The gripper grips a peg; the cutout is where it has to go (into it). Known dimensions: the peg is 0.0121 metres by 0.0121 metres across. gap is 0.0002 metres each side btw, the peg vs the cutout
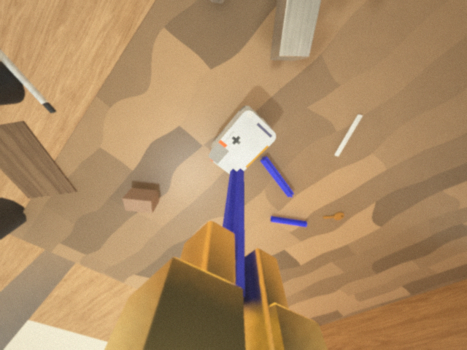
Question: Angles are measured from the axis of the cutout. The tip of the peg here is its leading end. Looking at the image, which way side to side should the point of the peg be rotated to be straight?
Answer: Left
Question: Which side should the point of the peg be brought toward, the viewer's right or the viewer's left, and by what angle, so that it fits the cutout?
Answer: The viewer's left, 3°
